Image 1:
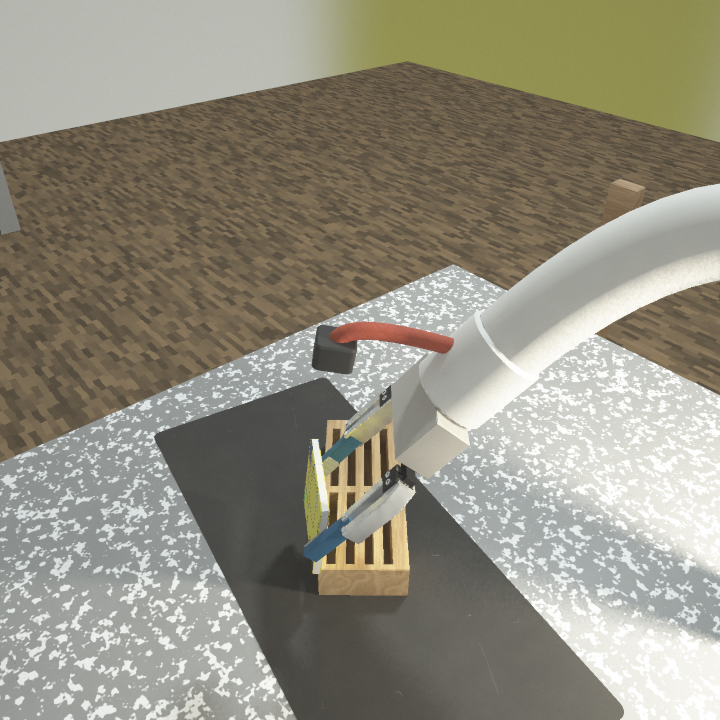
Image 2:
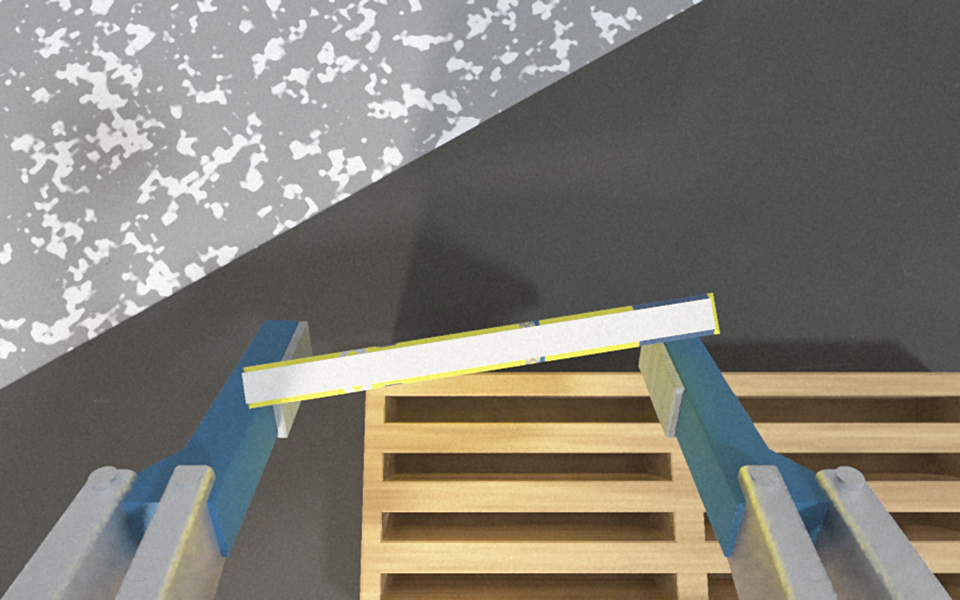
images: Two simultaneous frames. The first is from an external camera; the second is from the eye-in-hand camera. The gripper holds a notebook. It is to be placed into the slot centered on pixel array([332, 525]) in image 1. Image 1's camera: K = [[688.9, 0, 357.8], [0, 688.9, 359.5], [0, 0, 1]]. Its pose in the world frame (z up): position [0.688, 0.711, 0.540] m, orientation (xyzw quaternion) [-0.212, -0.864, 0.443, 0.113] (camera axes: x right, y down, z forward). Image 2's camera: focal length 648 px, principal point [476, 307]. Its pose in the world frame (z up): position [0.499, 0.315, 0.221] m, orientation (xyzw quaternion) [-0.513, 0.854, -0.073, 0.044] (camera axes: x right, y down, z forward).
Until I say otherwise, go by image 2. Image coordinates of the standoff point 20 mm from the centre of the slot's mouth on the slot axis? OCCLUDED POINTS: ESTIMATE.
[532, 407]
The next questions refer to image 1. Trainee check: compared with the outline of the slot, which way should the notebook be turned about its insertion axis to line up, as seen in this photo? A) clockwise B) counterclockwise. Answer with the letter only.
A
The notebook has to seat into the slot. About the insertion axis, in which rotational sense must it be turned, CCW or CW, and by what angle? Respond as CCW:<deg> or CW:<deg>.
CW:9
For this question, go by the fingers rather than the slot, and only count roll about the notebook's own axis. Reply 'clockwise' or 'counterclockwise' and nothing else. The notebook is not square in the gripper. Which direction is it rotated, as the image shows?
counterclockwise
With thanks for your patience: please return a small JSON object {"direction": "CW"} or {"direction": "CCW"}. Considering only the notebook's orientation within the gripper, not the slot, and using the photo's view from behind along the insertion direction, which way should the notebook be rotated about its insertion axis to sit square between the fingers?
{"direction": "CW"}
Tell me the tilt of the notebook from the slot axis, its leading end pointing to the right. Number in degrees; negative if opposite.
-7
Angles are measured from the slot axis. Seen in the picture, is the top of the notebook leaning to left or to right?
right
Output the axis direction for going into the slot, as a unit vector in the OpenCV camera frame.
[-0.01, 0.81, 0.58]
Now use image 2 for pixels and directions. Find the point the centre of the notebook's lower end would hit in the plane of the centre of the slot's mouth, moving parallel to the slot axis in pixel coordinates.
[481, 347]
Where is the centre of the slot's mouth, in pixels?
[526, 408]
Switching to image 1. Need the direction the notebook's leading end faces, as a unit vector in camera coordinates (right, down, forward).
[-0.13, 0.80, 0.58]
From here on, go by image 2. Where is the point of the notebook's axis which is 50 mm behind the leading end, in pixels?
[481, 348]
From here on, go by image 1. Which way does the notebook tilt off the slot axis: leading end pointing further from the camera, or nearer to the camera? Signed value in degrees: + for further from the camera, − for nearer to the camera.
1
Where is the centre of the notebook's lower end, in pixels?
[311, 535]
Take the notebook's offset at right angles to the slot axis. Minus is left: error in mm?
-20.4 mm
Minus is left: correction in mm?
20.4 mm
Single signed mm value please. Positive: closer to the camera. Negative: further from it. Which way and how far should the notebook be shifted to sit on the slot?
-13.0
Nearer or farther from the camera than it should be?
nearer
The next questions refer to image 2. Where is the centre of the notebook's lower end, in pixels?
[481, 346]
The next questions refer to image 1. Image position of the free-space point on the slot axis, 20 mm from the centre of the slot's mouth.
[332, 512]
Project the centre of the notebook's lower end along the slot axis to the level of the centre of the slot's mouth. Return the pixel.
[311, 537]
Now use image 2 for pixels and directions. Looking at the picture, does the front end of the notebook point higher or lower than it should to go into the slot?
higher
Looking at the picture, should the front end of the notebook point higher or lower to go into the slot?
lower
